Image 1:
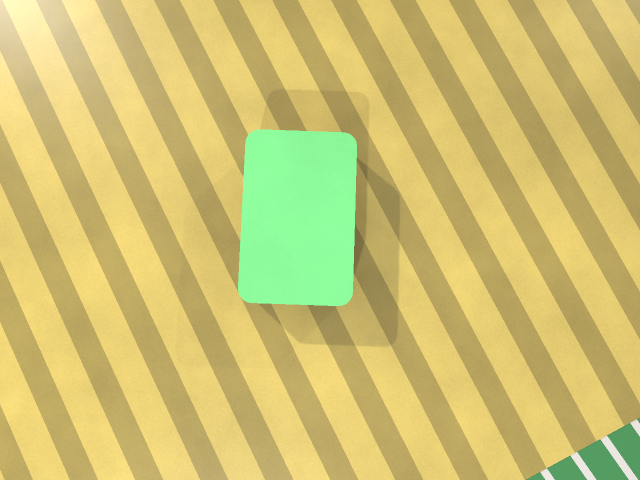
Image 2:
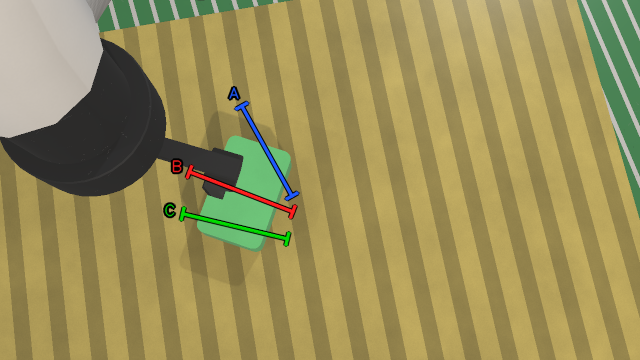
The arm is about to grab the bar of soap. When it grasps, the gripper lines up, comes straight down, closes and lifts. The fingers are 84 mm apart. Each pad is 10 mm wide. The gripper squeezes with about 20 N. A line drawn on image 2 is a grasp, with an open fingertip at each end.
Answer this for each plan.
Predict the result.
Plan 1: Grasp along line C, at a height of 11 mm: It's held firmly, and lifts cleanly.
